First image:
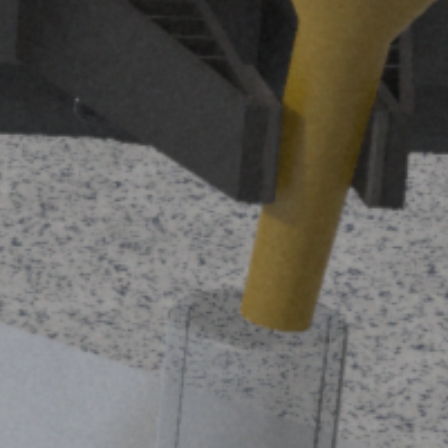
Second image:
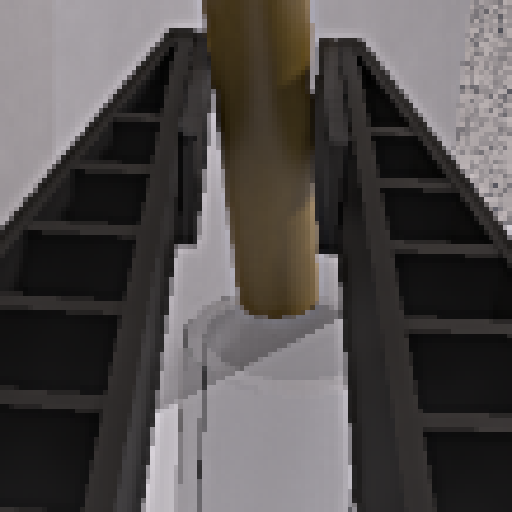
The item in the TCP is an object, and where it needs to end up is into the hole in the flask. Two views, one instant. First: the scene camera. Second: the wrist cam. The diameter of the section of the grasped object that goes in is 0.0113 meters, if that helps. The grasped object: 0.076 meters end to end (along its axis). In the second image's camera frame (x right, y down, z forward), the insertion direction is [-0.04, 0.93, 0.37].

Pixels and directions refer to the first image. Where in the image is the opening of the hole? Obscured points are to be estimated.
x=258, y=318
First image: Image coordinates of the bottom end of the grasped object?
x=275, y=318
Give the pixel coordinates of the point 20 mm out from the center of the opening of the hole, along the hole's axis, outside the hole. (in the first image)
x=273, y=168
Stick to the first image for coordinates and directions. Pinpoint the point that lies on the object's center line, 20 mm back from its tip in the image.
x=311, y=168
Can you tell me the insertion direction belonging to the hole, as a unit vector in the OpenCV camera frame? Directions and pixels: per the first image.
[-0.07, 0.94, 0.32]
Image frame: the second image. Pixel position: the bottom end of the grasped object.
x=278, y=299
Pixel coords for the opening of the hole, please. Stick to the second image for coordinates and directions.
x=288, y=337
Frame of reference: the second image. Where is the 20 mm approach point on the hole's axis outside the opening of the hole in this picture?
x=301, y=166
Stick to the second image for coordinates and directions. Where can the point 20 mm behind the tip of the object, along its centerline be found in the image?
x=266, y=129
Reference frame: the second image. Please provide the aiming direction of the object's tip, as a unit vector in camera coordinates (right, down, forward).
[0.09, 0.93, 0.36]
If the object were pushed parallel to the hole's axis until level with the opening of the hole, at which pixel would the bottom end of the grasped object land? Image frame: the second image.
x=277, y=315
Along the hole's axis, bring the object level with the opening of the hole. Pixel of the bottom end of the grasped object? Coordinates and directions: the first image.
x=273, y=333
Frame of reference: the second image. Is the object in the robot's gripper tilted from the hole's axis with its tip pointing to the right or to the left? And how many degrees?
7° right
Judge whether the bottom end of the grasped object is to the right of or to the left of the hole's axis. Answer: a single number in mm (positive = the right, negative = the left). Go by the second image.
-1
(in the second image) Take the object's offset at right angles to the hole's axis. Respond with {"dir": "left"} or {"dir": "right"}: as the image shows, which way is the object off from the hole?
{"dir": "left"}
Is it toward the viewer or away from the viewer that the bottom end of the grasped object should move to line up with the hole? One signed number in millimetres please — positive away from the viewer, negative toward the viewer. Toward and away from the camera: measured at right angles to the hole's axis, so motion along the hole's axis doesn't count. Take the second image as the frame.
-5
